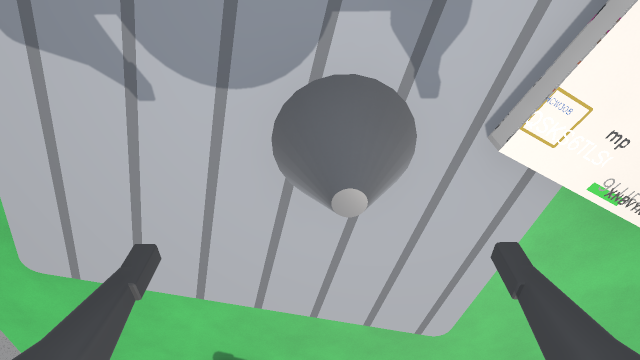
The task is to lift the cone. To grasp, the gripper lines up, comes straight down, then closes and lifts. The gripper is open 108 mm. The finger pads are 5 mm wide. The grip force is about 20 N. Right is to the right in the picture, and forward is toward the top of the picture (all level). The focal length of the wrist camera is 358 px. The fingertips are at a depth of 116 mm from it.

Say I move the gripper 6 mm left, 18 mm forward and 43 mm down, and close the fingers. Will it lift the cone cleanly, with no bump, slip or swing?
No

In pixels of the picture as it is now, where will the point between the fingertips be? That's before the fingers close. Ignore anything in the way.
[310, 138]

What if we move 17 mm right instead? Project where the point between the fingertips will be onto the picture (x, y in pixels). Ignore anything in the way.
[378, 250]

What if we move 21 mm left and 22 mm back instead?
[265, 294]

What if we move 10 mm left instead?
[295, 250]

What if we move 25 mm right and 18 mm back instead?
[394, 287]

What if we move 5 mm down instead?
[325, 239]
